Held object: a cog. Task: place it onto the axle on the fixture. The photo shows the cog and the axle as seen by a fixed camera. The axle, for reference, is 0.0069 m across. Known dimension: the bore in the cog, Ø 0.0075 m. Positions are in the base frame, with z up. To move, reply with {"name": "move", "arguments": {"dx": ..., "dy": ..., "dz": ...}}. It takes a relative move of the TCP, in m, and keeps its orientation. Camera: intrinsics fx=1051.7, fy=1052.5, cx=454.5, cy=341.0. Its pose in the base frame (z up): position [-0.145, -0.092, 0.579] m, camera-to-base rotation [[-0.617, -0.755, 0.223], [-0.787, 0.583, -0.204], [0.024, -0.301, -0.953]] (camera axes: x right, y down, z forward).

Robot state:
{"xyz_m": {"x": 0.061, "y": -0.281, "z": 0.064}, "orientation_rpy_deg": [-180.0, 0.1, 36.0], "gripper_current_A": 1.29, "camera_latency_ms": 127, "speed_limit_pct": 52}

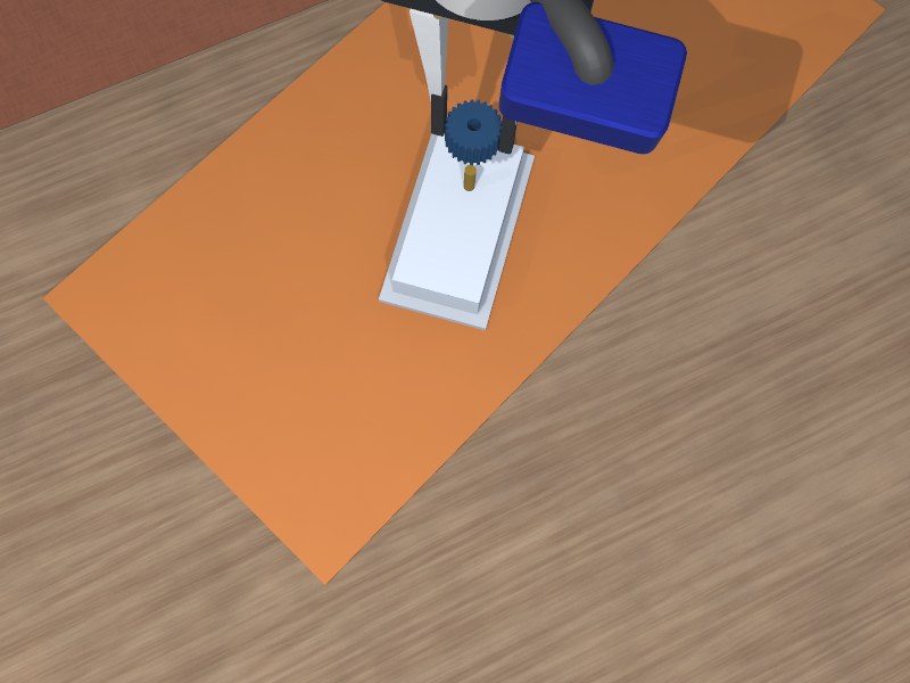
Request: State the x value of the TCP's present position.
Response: 0.061

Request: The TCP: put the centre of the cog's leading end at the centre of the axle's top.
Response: {"name": "move", "arguments": {"dx": 0.000, "dy": 0.000, "dz": -0.036}}

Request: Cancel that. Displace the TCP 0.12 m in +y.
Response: {"name": "move", "arguments": {"dx": 0.000, "dy": 0.120, "dz": 0.000}}
